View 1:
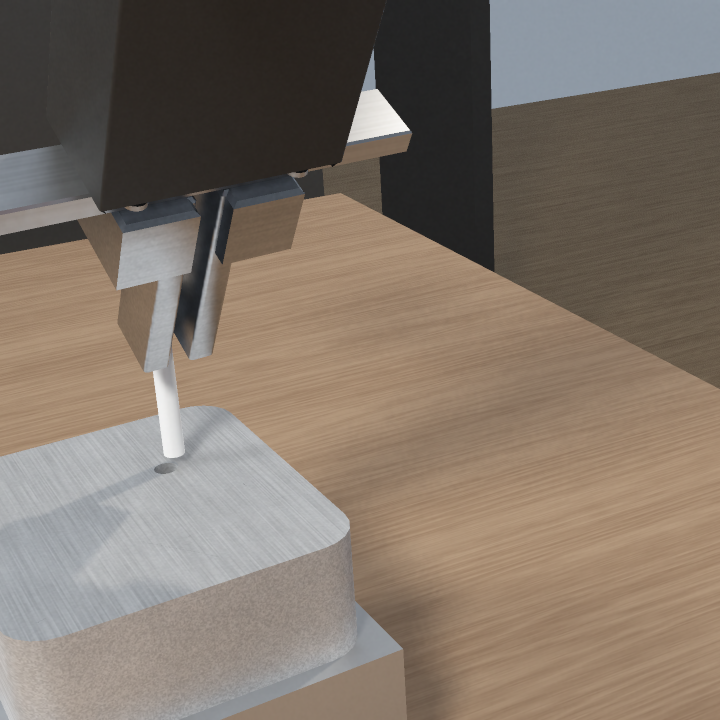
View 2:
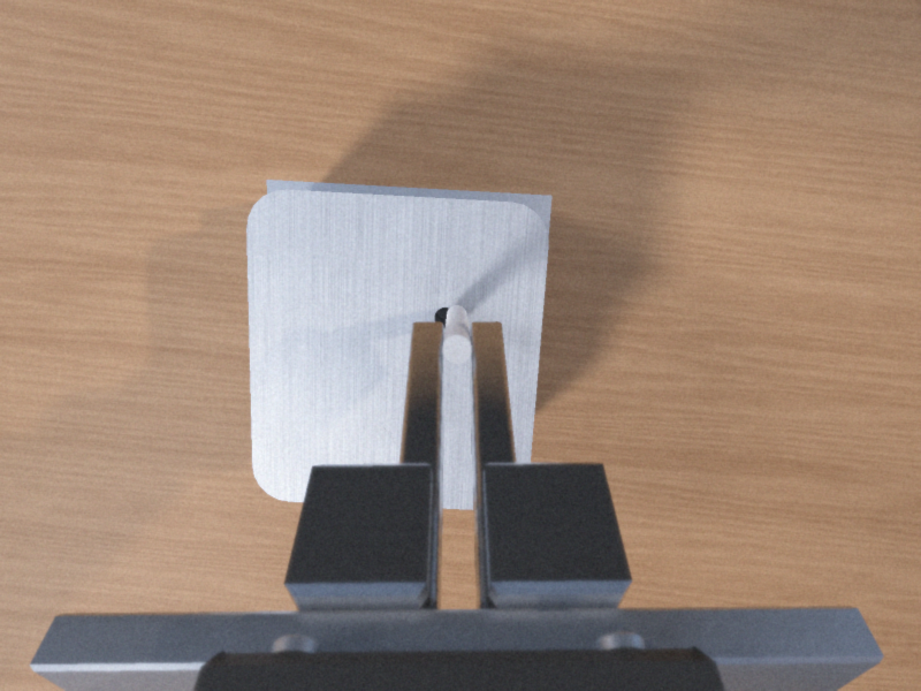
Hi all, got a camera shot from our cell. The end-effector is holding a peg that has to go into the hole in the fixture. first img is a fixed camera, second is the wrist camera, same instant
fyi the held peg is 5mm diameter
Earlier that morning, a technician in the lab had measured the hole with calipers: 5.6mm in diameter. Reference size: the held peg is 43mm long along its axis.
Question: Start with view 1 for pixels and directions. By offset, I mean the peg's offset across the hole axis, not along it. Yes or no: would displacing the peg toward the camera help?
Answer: Yes

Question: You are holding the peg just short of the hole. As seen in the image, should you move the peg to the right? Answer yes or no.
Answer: No

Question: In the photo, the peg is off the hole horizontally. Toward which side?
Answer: The right side

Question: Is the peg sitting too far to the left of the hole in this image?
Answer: No
